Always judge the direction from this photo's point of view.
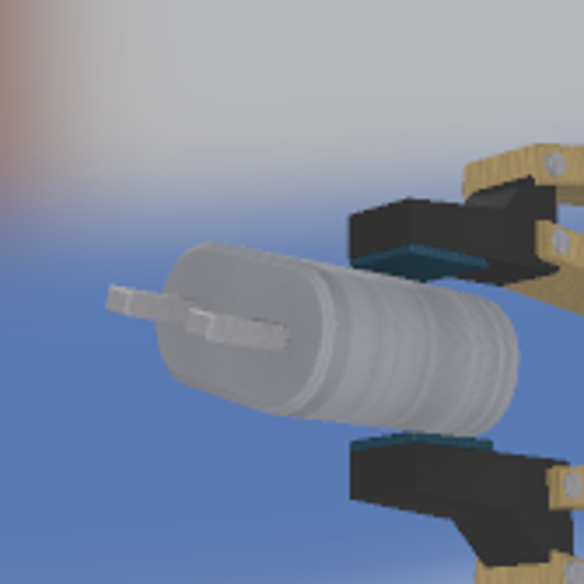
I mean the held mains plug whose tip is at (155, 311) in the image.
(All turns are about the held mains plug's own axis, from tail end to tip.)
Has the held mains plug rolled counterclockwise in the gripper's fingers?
no
